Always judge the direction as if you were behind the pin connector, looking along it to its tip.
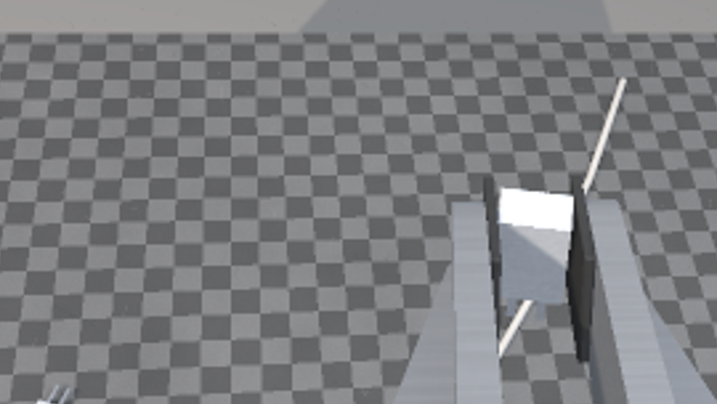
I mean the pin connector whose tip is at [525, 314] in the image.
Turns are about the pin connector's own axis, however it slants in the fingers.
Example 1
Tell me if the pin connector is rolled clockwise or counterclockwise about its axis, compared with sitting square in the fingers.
clockwise

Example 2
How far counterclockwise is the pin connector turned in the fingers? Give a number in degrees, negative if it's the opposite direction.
-9
